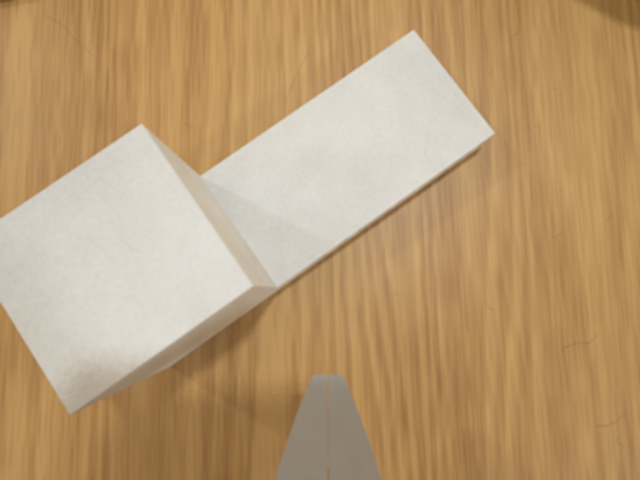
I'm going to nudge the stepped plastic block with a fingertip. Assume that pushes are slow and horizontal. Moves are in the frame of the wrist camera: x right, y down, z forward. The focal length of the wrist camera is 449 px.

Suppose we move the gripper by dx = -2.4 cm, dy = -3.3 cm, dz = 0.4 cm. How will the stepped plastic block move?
It slides along with almost no turn.
